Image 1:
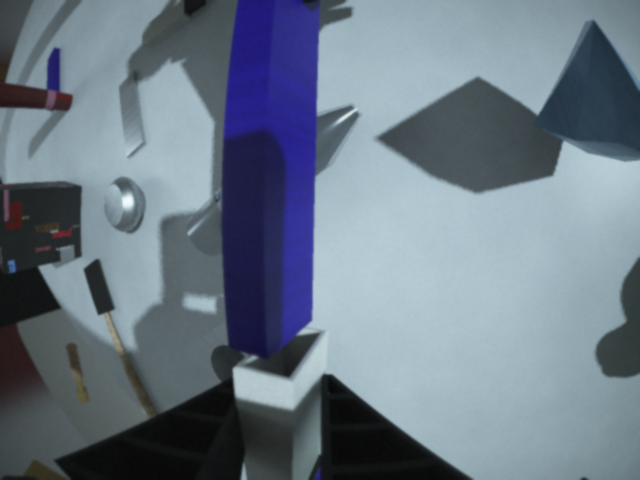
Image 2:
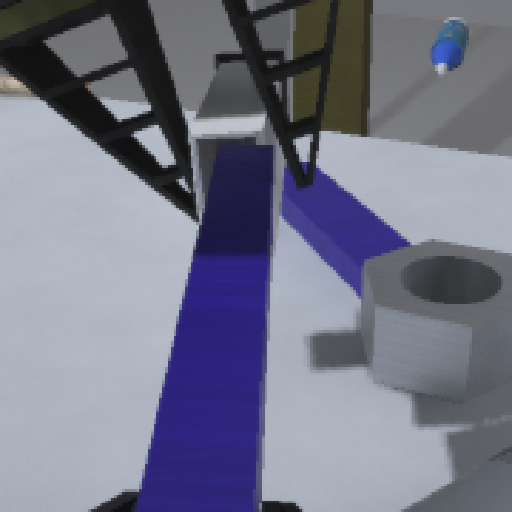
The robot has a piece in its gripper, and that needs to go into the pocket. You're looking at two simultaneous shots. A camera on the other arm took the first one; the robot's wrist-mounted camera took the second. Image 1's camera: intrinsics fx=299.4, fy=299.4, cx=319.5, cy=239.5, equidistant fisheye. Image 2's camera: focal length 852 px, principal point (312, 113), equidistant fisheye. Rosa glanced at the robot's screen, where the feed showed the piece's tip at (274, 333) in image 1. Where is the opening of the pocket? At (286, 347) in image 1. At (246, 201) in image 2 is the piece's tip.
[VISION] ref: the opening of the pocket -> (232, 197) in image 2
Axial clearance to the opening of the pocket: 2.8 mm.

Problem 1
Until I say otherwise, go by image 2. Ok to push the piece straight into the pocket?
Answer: Not yet. Roll the piece 6 deg anticlockwise, as seen from its tail end. Move the piece 2.5 mm to the left and 1.1 mm further from the camera. Then guide it straight in.

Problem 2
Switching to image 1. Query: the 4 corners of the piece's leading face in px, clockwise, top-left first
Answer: (228, 348), (279, 314), (312, 320), (267, 360)

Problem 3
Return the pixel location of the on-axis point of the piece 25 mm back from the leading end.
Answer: (273, 214)

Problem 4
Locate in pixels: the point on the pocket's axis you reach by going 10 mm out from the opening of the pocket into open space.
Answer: (287, 303)

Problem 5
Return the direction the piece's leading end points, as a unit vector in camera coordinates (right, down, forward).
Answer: [-0.02, 0.99, 0.14]

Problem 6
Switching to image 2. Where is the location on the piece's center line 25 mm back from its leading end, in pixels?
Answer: (237, 275)

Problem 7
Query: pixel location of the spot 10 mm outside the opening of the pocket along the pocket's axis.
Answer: (225, 222)

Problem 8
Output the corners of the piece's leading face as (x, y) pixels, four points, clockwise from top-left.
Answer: (219, 143), (274, 144), (272, 257), (219, 255)

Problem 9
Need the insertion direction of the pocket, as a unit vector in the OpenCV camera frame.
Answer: [0.01, -0.30, 0.95]

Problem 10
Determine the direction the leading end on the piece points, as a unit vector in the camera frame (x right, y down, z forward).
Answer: [-0.02, -0.30, 0.95]

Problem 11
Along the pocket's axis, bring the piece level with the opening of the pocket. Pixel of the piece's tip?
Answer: (247, 195)

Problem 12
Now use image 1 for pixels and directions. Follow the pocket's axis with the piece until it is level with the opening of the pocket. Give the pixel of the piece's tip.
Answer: (274, 345)

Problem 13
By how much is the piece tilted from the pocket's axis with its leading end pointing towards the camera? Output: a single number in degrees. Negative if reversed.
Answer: 1

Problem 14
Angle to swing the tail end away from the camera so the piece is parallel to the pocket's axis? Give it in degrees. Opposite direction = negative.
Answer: -1
